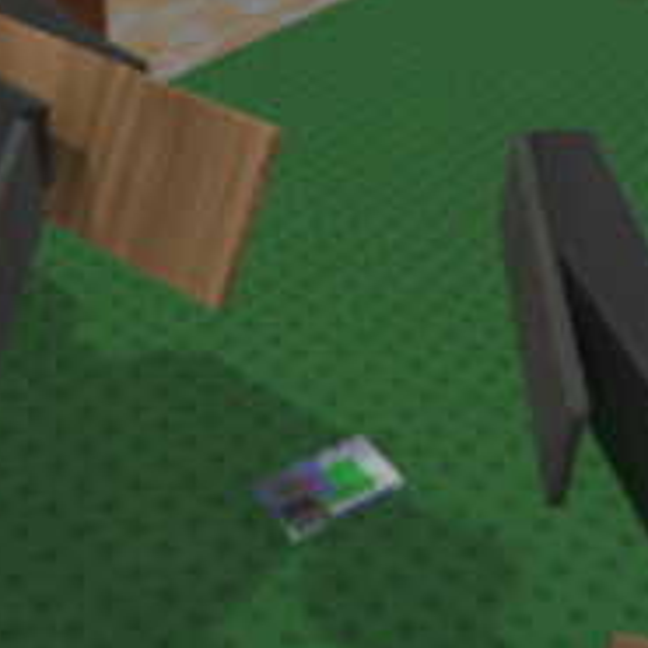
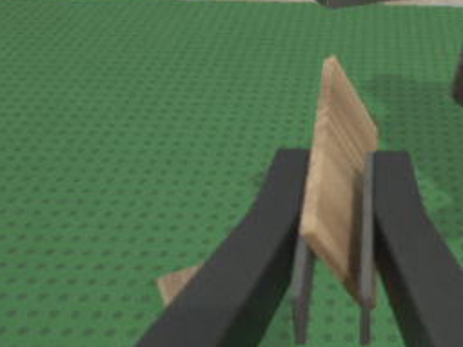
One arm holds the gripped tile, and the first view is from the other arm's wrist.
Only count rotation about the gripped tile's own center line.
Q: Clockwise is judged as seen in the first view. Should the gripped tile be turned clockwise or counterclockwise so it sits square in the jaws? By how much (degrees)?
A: Counterclockwise, 27 degrees
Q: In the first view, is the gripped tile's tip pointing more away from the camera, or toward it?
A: Toward
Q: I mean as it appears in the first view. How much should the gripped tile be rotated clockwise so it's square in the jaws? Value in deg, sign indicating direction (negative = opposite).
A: -27
